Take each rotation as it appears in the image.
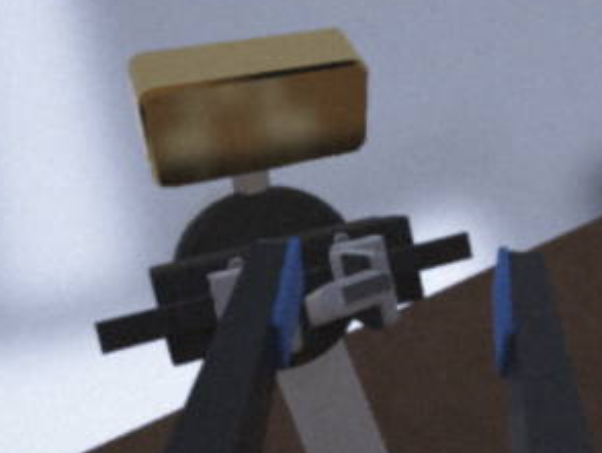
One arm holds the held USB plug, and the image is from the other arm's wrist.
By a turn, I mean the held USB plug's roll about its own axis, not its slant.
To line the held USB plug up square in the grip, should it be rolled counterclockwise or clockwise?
Clockwise
